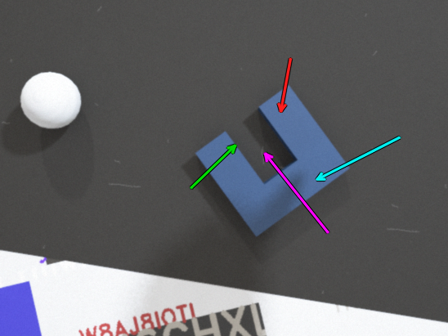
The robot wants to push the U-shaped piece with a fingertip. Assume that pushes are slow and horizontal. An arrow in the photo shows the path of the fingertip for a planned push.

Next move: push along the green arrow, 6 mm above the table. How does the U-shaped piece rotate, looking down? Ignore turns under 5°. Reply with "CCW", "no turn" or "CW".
CW
